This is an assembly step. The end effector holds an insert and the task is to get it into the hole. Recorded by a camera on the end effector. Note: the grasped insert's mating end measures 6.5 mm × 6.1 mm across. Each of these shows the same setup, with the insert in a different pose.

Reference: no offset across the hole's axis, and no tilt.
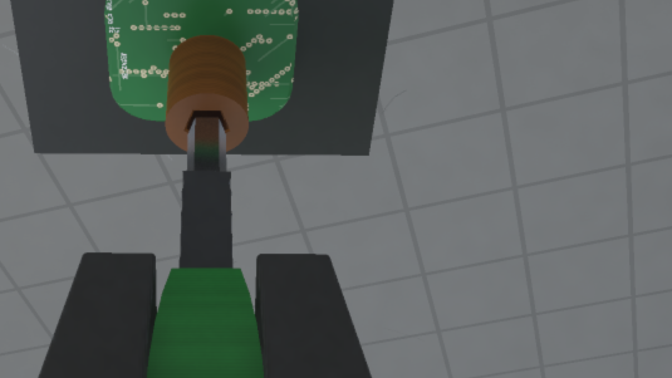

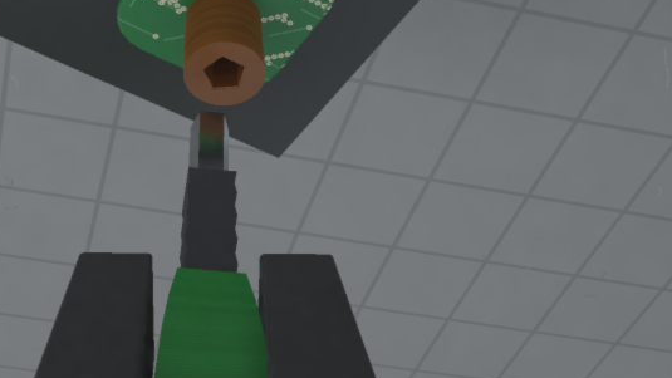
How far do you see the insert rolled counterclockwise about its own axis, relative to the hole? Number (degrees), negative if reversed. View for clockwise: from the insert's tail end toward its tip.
24

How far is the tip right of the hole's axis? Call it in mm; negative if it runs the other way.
-2.5

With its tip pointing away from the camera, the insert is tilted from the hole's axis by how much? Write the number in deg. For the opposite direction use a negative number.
-2

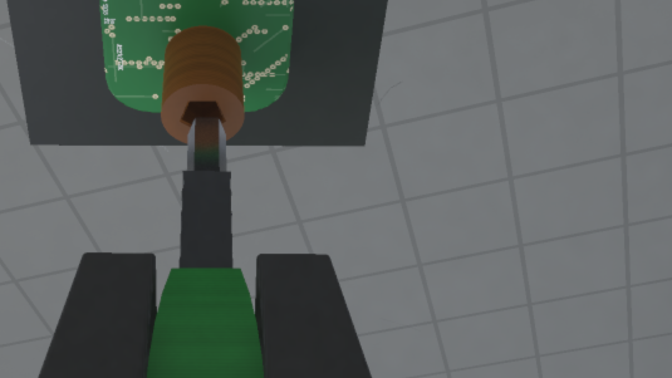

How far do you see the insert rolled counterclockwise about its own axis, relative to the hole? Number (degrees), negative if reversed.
0

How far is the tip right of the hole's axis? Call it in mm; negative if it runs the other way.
0.7

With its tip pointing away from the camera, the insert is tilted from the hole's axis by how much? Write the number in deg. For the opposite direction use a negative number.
0

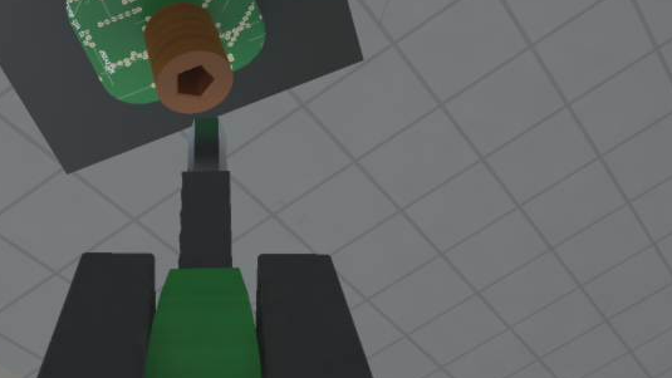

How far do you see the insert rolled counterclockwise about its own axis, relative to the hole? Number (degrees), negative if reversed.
-16

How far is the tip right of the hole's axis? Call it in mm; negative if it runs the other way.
-0.2

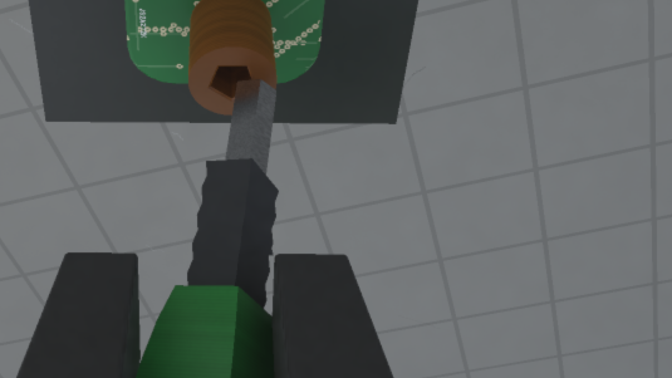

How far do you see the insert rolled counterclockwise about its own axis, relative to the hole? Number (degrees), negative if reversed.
23

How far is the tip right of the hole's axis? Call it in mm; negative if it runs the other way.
3.6

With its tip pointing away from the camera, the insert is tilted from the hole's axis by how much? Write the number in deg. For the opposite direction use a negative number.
-19

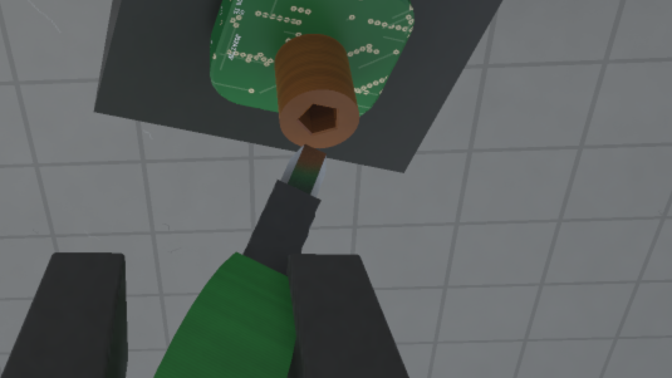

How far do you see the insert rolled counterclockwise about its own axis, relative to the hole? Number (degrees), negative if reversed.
0

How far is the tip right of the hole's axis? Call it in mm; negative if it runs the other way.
-2.5

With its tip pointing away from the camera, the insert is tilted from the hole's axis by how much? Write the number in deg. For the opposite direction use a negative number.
13

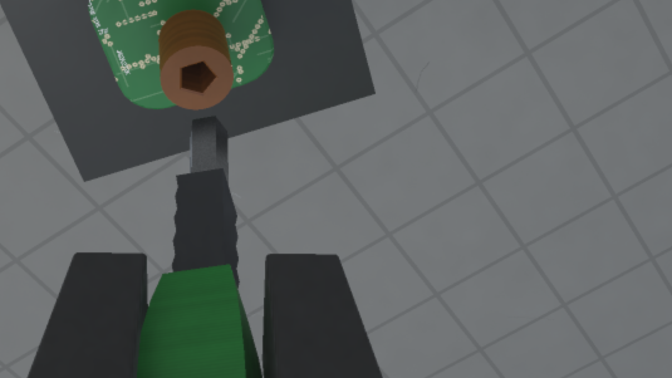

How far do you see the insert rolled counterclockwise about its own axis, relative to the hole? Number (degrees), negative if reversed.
-4

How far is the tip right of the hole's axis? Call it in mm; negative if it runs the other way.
0.7

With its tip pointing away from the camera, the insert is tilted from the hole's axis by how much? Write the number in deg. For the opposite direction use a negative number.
-9

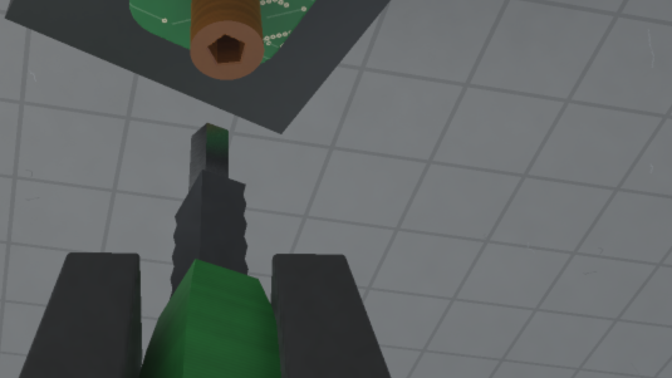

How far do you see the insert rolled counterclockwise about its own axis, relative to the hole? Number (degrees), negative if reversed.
5

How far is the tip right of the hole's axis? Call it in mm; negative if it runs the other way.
-3.2

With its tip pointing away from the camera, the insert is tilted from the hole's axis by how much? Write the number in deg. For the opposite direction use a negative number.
3
